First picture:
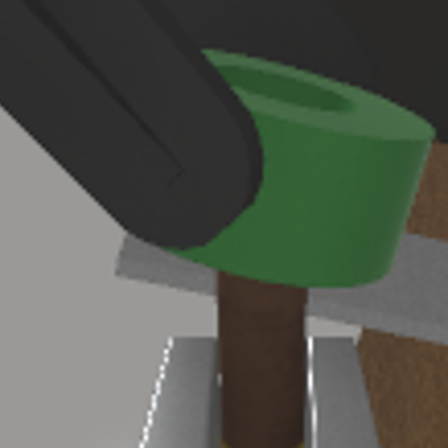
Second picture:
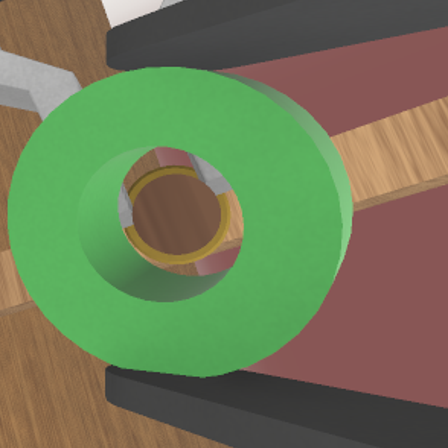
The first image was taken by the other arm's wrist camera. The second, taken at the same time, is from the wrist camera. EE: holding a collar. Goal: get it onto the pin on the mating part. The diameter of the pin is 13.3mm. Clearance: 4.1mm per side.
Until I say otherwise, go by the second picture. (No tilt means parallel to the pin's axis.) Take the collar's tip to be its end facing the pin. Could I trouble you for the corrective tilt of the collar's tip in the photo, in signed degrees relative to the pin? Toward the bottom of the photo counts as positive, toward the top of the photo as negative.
+7°

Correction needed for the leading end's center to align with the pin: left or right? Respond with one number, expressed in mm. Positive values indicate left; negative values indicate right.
2

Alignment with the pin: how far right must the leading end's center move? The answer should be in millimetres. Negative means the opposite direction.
-2

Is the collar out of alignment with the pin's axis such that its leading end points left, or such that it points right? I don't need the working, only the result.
Right

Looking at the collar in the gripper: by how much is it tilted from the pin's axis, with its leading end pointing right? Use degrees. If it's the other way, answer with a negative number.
13

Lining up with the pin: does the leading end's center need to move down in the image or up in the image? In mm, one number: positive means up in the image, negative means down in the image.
-1

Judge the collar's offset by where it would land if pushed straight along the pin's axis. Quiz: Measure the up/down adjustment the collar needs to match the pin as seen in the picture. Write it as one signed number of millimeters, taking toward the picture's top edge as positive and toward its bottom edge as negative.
-1 mm

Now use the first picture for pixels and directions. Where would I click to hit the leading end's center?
[247, 223]

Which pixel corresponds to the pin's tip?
[261, 258]

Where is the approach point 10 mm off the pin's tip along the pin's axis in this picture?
[261, 192]

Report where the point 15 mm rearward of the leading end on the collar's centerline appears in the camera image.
[273, 123]

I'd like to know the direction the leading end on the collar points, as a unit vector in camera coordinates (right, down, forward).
[-0.25, 0.89, 0.38]

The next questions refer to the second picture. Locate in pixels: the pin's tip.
[175, 214]

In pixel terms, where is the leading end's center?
[188, 208]

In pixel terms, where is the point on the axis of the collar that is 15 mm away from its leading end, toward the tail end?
[164, 220]

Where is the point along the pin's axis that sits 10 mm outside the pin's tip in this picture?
[176, 214]

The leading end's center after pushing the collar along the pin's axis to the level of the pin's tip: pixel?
[187, 208]

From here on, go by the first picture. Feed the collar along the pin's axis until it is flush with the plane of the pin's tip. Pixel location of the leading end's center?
[247, 259]

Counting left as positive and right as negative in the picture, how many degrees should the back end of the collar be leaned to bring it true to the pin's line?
15°
